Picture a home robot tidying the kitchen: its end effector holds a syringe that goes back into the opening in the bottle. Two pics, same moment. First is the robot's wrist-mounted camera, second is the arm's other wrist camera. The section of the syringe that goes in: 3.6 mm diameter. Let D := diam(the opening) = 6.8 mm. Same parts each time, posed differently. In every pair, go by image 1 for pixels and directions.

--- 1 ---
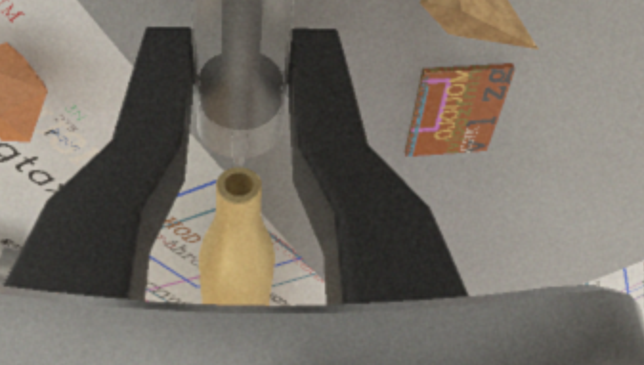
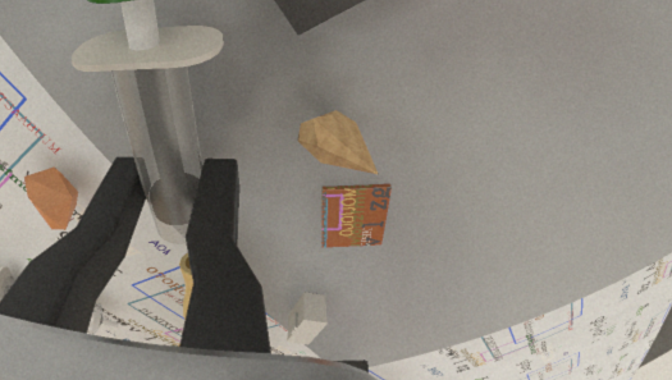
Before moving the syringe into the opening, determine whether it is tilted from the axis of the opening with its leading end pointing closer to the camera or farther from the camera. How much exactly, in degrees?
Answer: 0°
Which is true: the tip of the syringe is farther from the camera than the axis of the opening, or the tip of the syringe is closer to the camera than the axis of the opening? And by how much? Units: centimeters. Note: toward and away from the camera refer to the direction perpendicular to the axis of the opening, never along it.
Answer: 0.0 cm
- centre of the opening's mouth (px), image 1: x=238, y=184

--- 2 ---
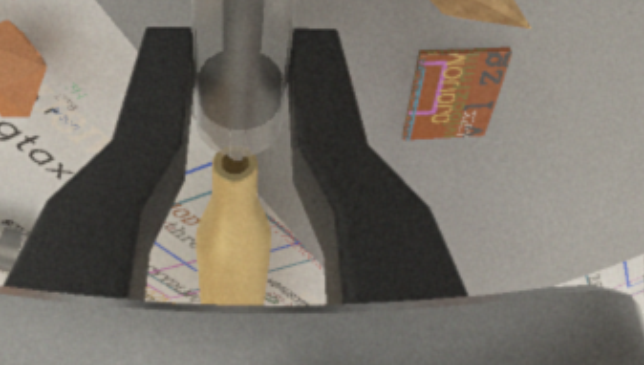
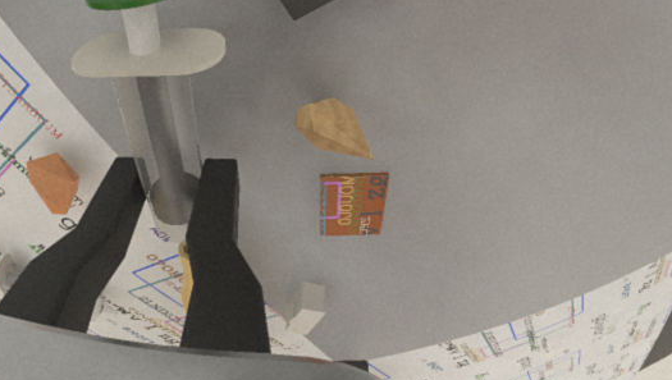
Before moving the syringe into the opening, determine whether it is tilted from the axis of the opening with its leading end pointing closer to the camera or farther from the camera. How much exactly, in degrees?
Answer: farther, 2°
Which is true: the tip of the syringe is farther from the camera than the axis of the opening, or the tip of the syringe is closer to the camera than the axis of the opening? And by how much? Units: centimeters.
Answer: closer, 0.3 cm
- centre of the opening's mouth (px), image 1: x=234, y=162
